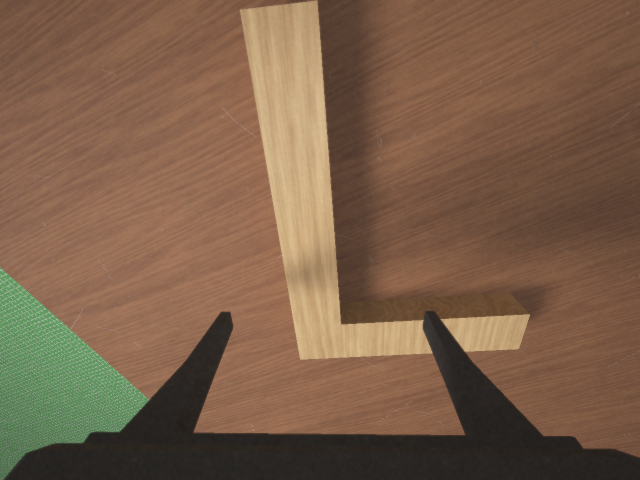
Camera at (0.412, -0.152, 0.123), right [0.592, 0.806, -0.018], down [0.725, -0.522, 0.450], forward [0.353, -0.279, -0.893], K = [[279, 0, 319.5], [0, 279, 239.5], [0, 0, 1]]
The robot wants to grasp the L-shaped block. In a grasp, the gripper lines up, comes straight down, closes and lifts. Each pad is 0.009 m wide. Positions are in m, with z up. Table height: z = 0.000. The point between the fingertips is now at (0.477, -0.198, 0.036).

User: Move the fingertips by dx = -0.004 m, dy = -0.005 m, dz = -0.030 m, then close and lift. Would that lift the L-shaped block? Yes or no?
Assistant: Yes
